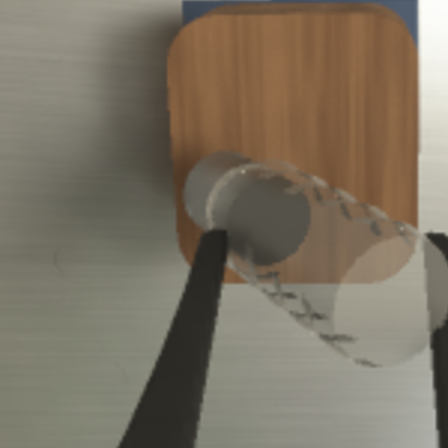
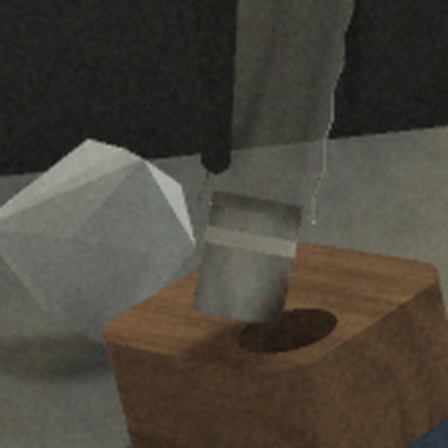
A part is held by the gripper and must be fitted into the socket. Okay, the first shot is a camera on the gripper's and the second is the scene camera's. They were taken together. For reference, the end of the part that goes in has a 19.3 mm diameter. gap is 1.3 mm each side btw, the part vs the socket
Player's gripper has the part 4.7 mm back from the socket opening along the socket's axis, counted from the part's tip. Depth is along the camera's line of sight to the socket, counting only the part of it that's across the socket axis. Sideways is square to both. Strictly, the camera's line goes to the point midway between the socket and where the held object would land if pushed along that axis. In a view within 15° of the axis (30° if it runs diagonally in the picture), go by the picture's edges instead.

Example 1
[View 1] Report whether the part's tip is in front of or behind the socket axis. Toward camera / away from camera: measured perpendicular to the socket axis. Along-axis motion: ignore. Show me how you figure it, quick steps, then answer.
View 1: tip at [222, 190], socket at [252, 217]
View 2: tip at [236, 317], socket at [287, 330]
Let g be the gap along the axis, d the offset away from view 1's camera, and s the offset to the right in view 1
s ≈ -9.0 mm
In view 1 it looks -3.4 mm out along the axis: 0.3 g + 0.95 d + 0.06 s = -3.4
In view 2 it looks 5.0 mm out along the axis: 0.92 g - 0.37 d + 0.12 s = 5.0
Solving: g = 4.8 mm, d = -4.5 mm
Answer: in front
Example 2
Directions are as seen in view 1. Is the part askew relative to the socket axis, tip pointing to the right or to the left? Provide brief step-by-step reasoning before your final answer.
Tip at [222, 190]
50 mm back along its center line: [325, 258]
If it were straight, that would be at [186, 263]
The difference has a component of 127.4 px to the right
At about 5.44 px/mm, that's 127.4 / 5.44 = 23.4 mm
Its tail end leans asin(23.4 / 50) = 28° that way, so its tip points to the left
Answer: left
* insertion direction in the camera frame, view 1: [0.03, -0.31, 0.95]
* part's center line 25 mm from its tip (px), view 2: [257, 201]
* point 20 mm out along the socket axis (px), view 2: [267, 243]
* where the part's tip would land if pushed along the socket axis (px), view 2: [241, 338]
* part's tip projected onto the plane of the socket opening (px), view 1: [224, 185]
